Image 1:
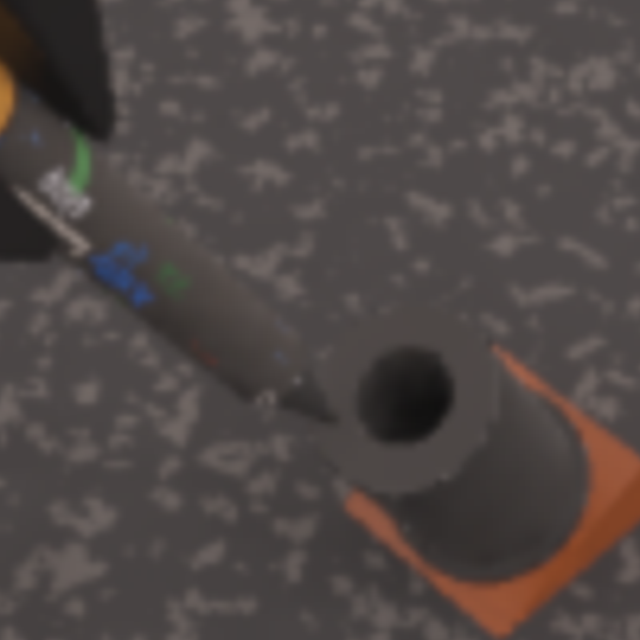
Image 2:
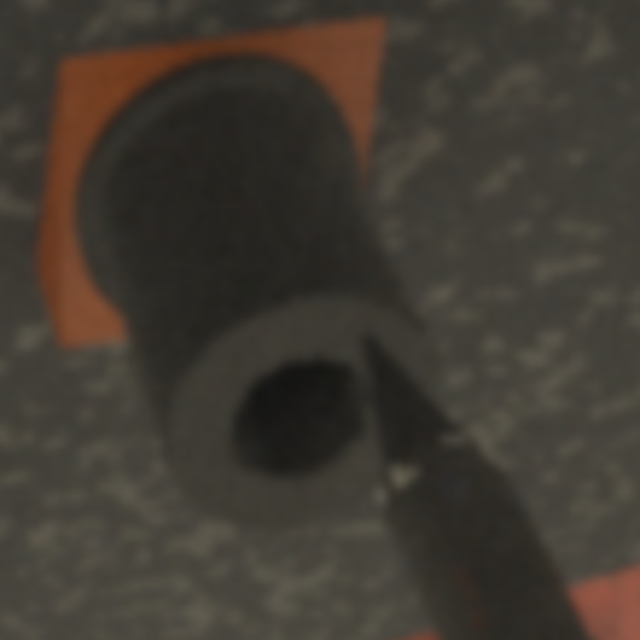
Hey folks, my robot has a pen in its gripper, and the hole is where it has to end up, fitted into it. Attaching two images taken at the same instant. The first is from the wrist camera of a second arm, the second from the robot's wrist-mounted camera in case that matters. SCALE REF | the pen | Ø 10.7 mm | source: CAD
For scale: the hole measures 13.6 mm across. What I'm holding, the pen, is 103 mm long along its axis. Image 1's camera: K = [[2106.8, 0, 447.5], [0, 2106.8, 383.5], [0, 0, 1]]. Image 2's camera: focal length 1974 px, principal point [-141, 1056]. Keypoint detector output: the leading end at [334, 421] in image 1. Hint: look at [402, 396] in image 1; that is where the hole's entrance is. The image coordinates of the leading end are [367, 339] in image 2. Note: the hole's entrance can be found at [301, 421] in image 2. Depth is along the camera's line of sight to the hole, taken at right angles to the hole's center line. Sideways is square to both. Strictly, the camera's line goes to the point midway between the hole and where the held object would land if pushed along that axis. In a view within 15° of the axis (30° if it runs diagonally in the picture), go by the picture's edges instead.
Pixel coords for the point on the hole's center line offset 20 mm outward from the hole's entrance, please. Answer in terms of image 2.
[353, 554]
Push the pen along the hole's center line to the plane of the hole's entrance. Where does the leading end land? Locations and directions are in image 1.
[334, 421]
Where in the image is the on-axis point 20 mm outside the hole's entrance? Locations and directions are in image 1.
[349, 344]
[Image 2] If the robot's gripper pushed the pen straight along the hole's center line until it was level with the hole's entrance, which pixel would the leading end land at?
[367, 338]
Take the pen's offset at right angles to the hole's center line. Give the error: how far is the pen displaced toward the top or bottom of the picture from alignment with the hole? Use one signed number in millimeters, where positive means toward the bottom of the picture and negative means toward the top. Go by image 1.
+2.5 mm
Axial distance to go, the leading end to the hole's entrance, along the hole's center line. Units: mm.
0.1 mm
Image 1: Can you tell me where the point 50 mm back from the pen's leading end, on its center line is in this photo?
[167, 279]
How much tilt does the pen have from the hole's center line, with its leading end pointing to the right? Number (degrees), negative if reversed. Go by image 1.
1
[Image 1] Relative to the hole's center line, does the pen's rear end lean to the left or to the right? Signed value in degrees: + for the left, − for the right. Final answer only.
1
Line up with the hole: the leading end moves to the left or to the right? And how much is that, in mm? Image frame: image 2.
Left, 8.3 mm
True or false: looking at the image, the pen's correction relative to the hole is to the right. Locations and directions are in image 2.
False
